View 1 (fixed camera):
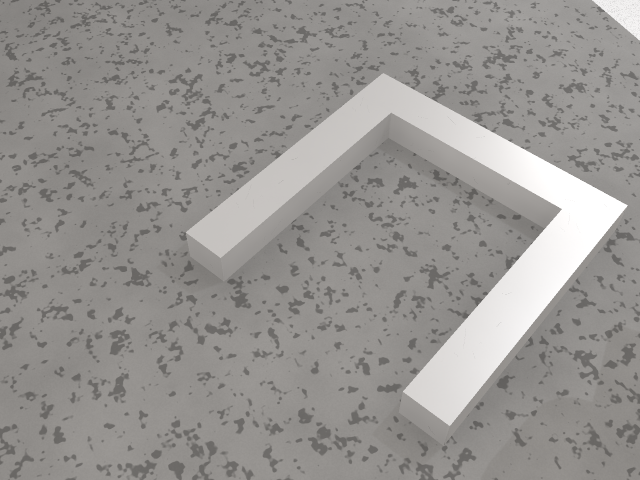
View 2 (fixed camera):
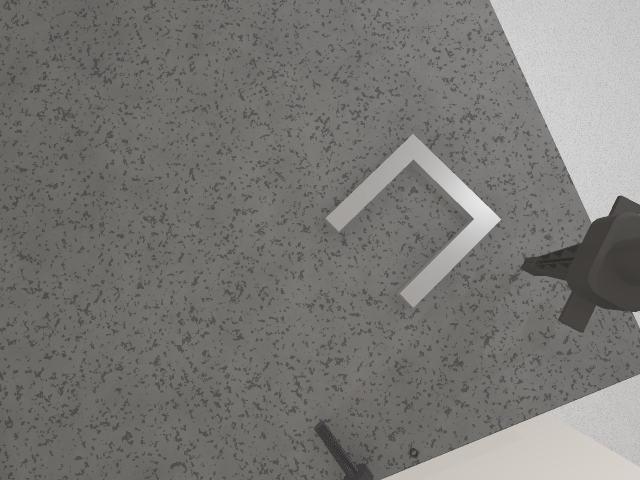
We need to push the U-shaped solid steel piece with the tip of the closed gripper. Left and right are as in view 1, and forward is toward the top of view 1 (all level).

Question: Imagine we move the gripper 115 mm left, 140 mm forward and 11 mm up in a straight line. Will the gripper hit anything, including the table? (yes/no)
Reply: no
